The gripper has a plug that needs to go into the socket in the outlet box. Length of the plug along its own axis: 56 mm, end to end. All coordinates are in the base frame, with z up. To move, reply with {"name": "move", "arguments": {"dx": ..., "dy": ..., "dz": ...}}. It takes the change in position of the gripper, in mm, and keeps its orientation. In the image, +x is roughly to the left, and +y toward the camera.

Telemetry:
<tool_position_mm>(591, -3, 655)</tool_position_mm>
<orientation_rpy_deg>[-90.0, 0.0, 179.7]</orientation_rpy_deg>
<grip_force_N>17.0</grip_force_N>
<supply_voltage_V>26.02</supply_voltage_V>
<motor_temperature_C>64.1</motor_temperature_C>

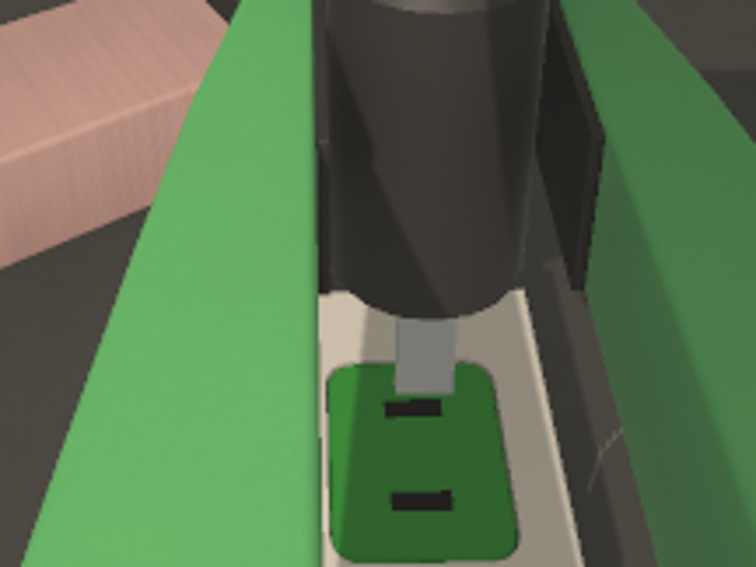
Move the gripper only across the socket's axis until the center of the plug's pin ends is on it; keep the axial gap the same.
{"name": "move", "arguments": {"dx": 0, "dy": 0, "dz": 0}}
